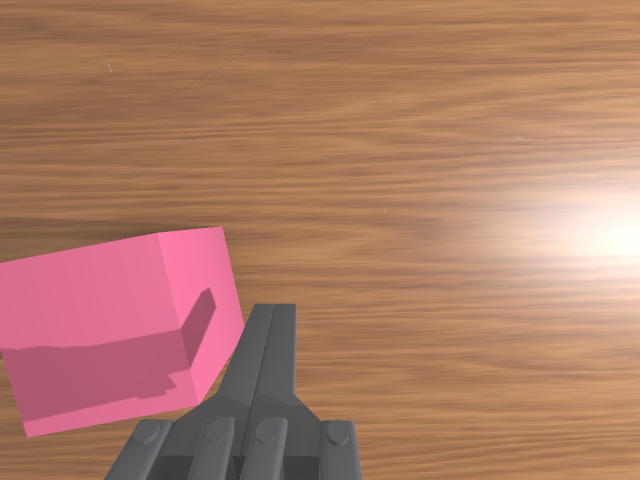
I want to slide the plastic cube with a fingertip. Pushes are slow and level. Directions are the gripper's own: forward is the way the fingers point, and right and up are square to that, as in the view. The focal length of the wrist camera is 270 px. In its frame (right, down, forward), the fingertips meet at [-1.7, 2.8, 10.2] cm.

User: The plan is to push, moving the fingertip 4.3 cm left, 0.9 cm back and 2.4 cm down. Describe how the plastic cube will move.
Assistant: It slides, and turns clockwise by about 25° (seen from above).
